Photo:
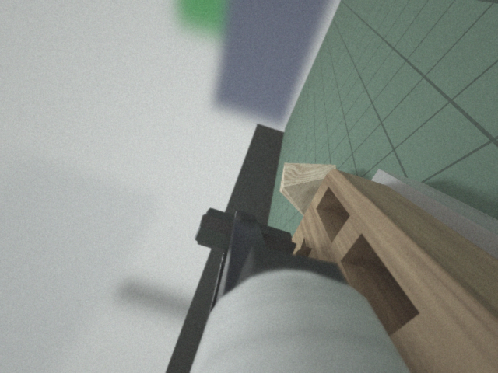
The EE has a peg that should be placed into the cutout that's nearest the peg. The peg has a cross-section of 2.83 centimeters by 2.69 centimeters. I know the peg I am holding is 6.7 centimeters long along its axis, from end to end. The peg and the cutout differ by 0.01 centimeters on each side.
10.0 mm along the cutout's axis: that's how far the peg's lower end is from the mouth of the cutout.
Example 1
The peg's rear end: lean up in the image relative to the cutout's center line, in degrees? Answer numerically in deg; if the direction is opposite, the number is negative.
0
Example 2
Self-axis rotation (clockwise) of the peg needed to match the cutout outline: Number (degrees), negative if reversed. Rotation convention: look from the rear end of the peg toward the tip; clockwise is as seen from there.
0
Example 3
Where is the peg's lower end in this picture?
(289,253)
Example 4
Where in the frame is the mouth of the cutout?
(302,257)
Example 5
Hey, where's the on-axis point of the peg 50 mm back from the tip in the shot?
(223,232)
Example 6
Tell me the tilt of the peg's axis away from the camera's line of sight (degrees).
71 degrees
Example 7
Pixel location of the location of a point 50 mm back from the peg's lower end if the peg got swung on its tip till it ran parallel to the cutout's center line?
(223,232)
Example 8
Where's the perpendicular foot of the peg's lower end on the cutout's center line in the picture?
(289,252)
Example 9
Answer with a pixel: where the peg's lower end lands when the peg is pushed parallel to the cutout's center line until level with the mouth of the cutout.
(302,257)
